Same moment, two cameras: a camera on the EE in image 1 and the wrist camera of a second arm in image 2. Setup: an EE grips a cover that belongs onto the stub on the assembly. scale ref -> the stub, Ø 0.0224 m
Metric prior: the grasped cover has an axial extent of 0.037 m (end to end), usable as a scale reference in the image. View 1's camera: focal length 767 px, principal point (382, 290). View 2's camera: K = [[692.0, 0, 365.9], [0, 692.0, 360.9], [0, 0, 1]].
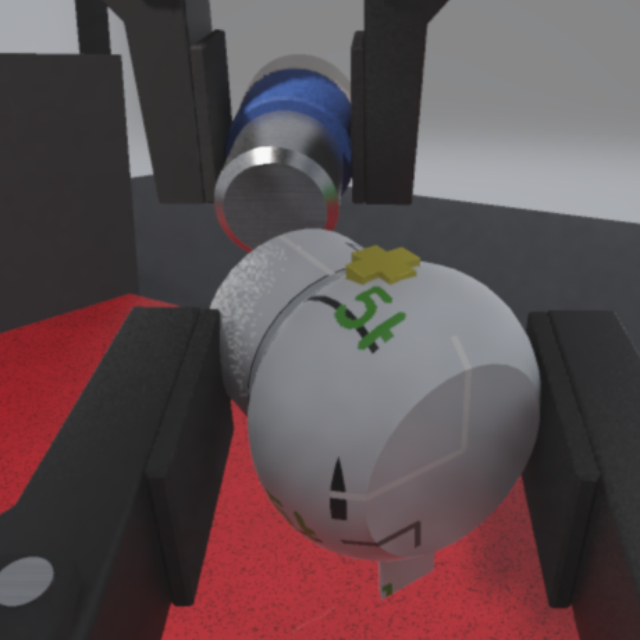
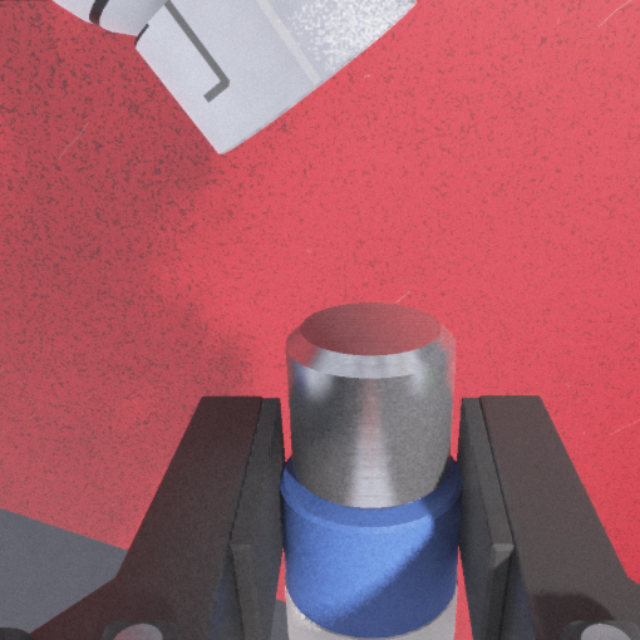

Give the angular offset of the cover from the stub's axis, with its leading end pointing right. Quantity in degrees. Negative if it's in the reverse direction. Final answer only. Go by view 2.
35

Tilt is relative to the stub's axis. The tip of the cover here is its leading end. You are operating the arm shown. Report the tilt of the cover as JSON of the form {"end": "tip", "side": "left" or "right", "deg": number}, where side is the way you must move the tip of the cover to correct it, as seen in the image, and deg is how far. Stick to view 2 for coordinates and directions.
{"end": "tip", "side": "left", "deg": 35}

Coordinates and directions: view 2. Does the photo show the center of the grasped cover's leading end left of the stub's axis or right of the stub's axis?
Left

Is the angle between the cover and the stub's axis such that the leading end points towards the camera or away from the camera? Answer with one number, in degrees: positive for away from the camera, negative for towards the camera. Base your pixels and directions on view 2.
2

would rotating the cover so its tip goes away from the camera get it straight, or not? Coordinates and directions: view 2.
no

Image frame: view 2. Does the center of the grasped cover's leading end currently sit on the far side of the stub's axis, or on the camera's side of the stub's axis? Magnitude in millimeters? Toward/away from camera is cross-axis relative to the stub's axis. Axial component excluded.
Far side, 3 mm

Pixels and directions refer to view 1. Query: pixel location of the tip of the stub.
(275, 210)

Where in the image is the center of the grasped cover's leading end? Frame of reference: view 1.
(295, 320)

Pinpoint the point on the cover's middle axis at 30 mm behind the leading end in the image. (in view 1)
(418, 428)

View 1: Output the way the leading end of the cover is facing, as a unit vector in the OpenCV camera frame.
[-0.57, -0.40, 0.72]

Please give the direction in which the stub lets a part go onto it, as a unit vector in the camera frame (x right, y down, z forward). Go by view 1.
[0.00, -0.54, 0.84]

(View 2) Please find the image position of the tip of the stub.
(370, 326)

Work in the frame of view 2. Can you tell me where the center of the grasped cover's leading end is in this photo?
(315, 79)

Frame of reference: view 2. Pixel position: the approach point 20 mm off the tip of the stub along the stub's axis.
(370, 169)

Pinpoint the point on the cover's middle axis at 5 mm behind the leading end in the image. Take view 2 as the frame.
(288, 40)

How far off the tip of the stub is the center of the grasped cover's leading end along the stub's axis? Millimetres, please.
30 mm

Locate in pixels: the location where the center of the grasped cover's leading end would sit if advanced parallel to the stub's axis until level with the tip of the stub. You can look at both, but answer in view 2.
(323, 318)

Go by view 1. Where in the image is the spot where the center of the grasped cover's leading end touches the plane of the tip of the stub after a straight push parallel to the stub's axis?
(311, 225)
